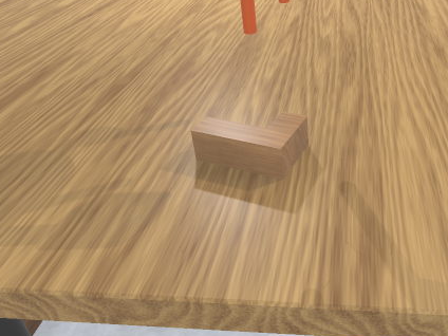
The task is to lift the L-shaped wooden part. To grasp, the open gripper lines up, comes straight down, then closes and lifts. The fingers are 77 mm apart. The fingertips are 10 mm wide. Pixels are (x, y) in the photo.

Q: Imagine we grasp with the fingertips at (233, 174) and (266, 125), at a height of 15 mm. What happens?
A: It's held firmly, and lifts cleanly.
